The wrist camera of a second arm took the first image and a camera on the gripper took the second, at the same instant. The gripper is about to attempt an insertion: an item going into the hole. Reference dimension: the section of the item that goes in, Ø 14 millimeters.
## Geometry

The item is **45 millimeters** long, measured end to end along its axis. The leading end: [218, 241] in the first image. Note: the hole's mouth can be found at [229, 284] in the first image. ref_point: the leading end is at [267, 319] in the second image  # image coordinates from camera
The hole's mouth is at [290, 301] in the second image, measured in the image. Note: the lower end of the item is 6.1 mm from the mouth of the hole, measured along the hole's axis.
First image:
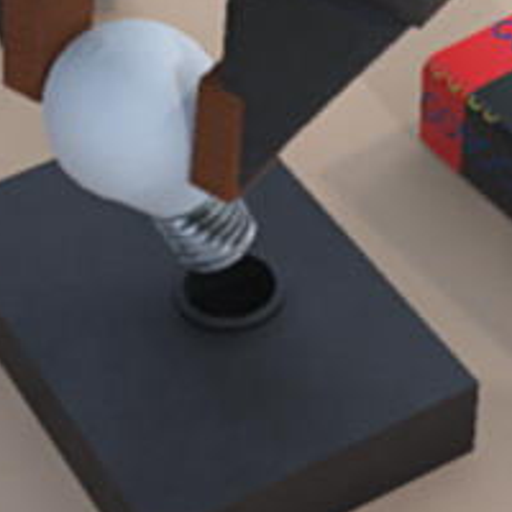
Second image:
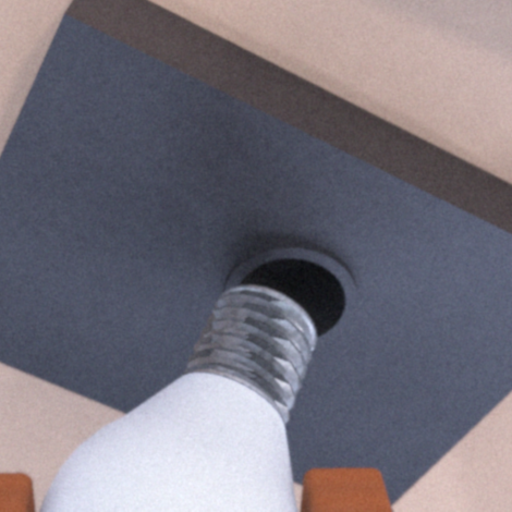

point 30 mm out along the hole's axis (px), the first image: [222, 149]
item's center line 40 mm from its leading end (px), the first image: [106, 68]
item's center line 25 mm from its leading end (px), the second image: [191, 499]
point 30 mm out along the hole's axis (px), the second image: [301, 497]
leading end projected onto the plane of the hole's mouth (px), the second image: [266, 287]
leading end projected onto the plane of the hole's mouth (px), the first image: [220, 268]

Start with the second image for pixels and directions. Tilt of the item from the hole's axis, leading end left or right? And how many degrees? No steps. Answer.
right, 20.1°

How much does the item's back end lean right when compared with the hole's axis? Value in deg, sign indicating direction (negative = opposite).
-20.1

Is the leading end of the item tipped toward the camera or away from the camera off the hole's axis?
toward

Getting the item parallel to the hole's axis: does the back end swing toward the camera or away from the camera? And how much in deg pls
toward, 10.4°

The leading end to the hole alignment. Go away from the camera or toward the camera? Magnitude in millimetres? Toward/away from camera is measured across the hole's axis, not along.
away, 2.6 mm

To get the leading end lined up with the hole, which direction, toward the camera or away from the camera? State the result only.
away
